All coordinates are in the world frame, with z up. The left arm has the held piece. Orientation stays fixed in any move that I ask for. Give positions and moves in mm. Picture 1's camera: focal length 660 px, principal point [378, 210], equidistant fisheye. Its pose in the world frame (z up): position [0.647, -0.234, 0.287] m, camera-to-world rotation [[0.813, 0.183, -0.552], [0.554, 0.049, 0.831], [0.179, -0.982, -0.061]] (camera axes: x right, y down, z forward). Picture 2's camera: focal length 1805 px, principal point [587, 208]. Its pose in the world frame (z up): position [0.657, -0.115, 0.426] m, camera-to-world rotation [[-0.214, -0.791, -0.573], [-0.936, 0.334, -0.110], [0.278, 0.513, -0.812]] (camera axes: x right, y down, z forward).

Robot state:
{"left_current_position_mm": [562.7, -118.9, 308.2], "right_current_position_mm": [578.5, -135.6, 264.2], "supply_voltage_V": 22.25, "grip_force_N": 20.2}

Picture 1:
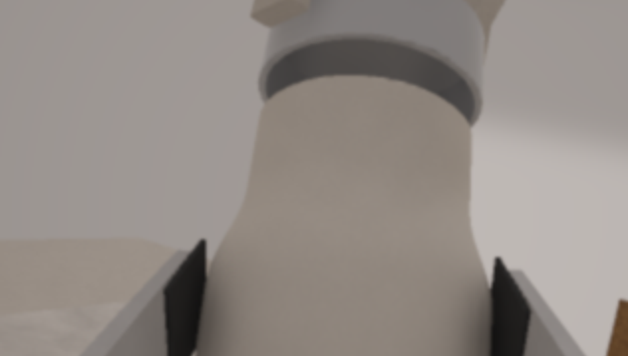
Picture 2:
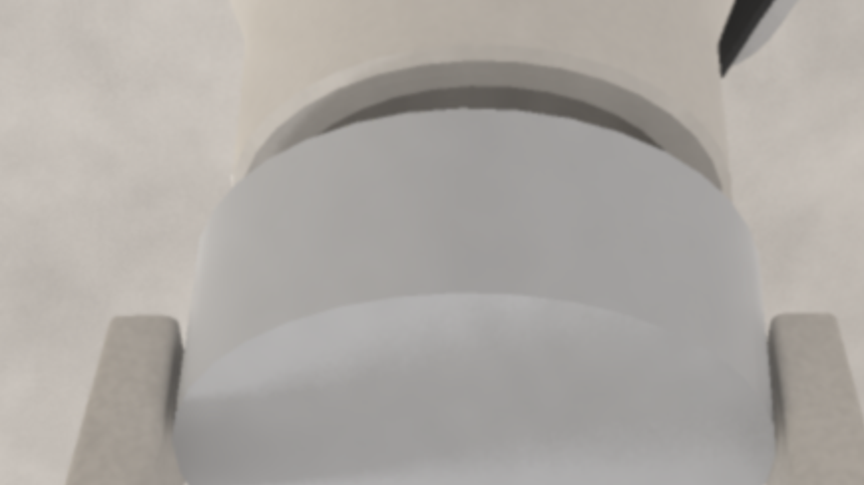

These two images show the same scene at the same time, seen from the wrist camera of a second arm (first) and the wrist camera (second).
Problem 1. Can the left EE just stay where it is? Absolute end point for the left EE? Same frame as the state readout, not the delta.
[562.7, -118.9, 308.2]

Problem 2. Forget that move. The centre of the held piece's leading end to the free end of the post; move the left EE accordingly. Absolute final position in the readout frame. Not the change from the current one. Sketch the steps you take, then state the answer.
Now at [562.7, -118.9, 308.2]
Move by [2.1, -2.4, -6.4]
x: 562.7 + 2.1 = 564.8
y: -118.9 - 2.4 = -121.3
z: 308.2 - 6.4 = 301.8
Answer: [564.8, -121.3, 301.8]
